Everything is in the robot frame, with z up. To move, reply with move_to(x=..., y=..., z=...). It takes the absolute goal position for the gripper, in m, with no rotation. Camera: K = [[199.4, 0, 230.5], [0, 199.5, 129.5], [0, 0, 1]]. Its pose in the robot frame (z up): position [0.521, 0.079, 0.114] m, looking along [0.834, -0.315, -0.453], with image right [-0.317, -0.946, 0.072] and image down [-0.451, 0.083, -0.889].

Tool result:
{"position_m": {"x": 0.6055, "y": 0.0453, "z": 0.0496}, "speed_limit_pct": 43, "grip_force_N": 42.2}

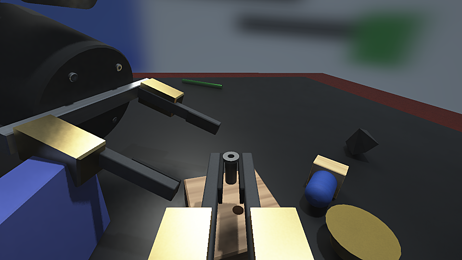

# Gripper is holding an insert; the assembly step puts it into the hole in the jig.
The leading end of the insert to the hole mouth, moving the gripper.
move_to(x=0.5998, y=0.0414, z=0.0316)
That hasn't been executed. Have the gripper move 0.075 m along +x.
move_to(x=0.6805, y=0.0453, z=0.0496)
